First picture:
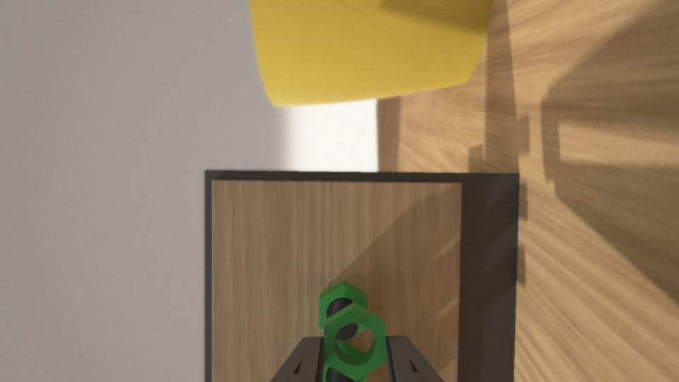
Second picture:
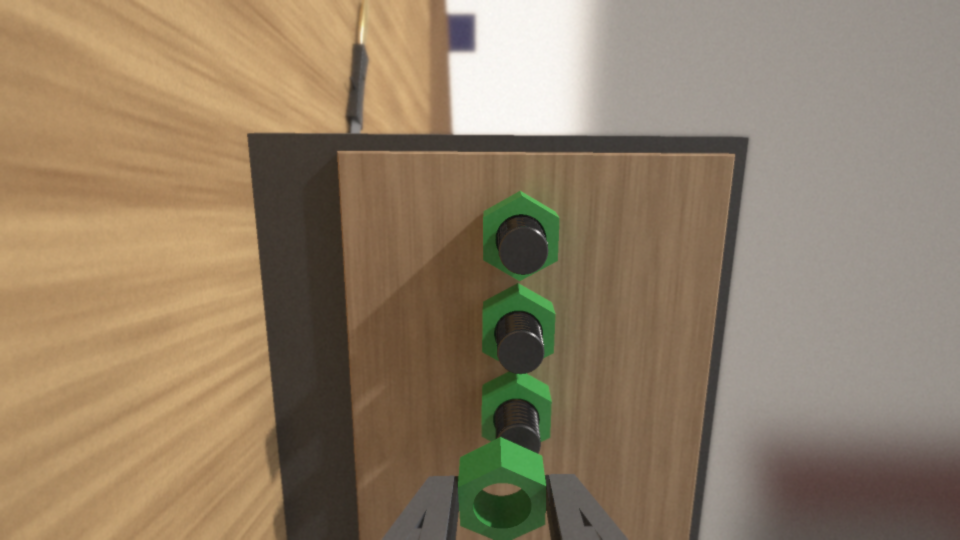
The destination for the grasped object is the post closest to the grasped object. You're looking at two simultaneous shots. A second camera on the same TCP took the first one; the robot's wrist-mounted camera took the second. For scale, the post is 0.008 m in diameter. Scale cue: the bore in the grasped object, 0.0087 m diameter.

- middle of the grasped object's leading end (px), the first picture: x=354, y=335
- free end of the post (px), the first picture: x=342, y=326
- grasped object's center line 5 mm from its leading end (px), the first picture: x=354, y=342
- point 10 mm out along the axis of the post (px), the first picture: x=340, y=343
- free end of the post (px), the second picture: x=518, y=445
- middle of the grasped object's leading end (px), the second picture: x=501, y=474
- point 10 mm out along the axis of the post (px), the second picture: x=521, y=482
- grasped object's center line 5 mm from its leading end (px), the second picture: x=502, y=497
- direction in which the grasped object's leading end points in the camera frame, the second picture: [0.01, -0.37, 0.93]
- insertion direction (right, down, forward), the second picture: [0.02, -0.26, 0.96]
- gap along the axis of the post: 7.2 mm
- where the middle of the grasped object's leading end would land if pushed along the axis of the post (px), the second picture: x=500, y=448
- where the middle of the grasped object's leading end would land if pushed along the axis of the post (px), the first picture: x=354, y=323
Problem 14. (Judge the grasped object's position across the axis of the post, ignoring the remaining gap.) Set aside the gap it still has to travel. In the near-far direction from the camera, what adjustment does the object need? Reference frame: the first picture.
Move it farther from the camera.
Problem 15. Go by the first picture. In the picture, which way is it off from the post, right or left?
right
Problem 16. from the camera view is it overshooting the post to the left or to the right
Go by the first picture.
to the right
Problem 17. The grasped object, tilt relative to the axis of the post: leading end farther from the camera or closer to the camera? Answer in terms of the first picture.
farther
